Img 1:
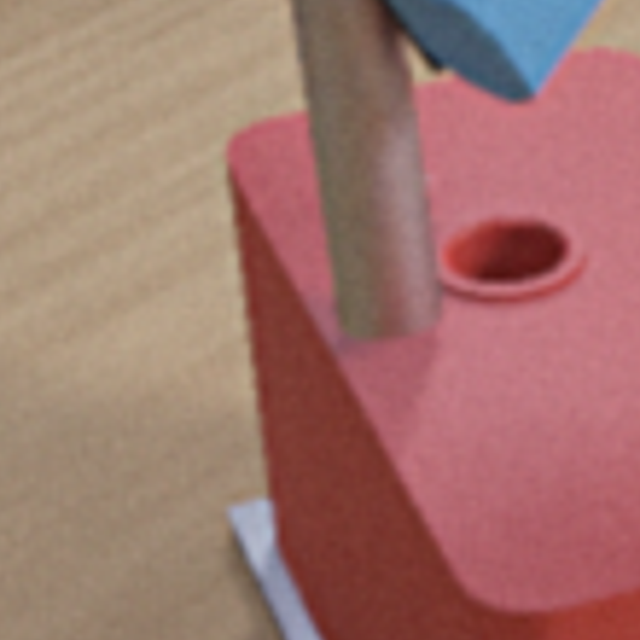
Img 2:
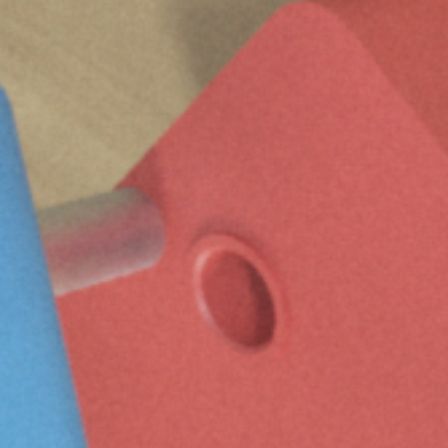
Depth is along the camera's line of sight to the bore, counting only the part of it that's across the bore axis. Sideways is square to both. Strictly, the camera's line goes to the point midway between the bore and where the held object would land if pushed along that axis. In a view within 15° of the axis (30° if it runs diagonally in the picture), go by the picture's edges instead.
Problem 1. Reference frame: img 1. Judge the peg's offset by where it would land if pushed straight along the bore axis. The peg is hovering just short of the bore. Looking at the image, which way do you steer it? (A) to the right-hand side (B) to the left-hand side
A

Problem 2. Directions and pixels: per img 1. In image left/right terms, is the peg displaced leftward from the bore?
Yes

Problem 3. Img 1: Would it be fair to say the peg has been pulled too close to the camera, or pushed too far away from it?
pulled

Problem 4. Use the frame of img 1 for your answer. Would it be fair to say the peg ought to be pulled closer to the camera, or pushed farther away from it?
pushed

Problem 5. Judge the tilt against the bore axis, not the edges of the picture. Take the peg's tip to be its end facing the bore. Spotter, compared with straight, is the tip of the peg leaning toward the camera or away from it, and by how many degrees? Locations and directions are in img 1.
Toward the camera, 7.1°

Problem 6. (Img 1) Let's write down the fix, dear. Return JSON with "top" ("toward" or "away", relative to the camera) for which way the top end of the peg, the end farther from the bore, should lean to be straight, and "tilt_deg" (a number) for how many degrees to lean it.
{"top": "toward", "tilt_deg": 7.1}

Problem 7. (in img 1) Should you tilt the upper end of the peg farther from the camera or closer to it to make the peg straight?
closer

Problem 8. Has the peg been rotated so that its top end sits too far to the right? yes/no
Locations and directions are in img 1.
no

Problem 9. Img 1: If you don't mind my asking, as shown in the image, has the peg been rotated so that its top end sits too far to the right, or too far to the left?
Its top end sits 2.4° too far to the left.
